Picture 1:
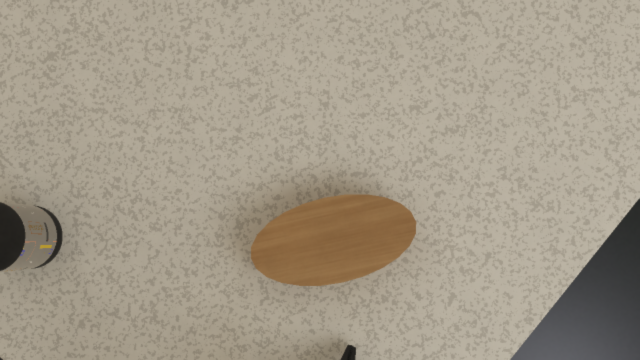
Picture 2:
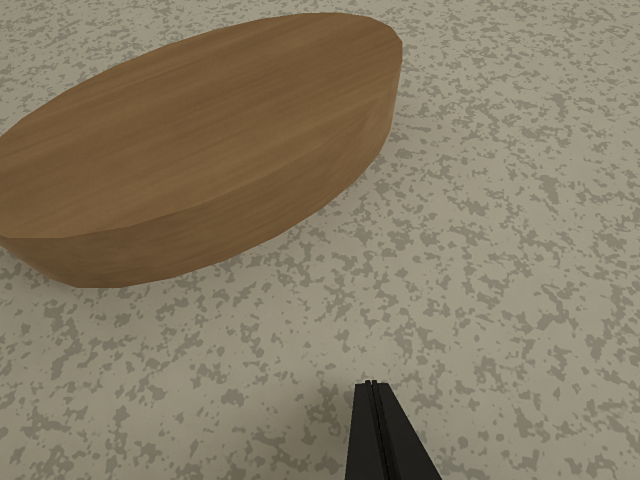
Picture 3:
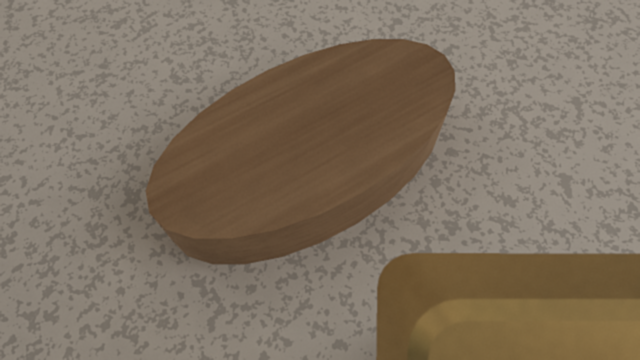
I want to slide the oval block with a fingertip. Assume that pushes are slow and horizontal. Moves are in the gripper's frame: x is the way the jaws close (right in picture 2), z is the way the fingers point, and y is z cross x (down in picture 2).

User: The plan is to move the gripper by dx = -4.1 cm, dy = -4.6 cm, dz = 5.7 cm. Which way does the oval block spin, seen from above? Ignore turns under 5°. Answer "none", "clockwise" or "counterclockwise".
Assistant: none

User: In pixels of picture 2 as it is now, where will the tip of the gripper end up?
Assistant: (232, 172)

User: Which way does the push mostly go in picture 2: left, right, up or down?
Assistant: up

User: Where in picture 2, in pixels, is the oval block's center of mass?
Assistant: (220, 137)
